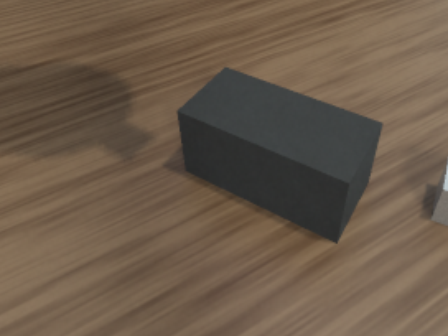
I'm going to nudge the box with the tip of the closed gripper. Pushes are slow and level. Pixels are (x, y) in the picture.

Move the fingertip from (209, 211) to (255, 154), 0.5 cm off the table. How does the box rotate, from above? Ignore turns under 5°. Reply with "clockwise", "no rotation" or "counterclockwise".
clockwise
